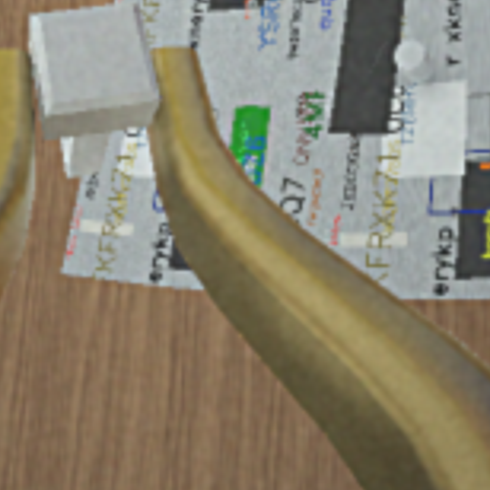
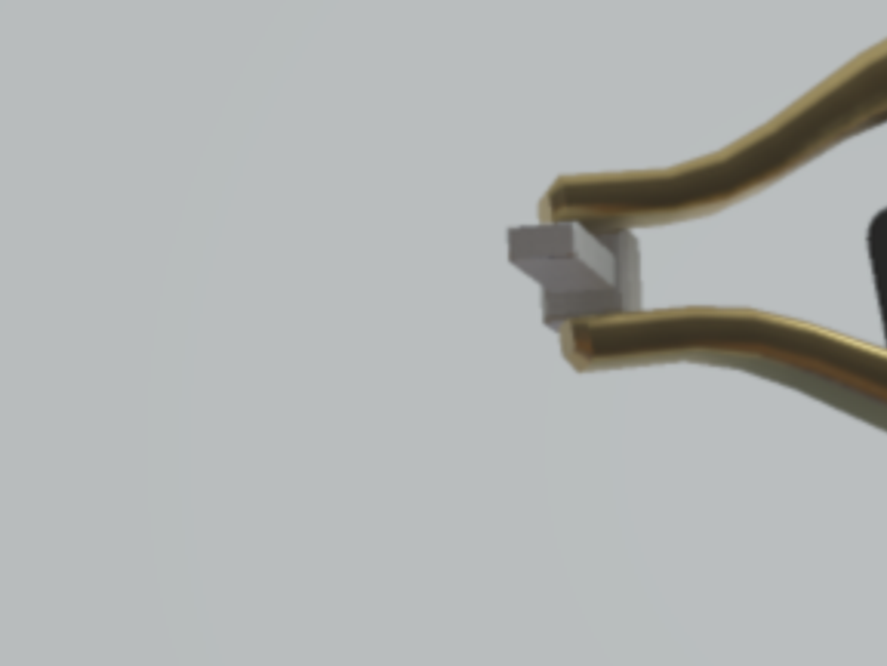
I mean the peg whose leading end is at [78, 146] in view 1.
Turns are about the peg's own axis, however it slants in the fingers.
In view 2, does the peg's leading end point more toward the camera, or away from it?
toward

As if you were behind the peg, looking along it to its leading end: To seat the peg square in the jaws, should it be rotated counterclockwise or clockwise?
clockwise

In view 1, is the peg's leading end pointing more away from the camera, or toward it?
away

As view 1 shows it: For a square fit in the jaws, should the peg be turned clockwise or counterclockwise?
clockwise

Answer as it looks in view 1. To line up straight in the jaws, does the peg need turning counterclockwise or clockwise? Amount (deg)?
7 degrees clockwise
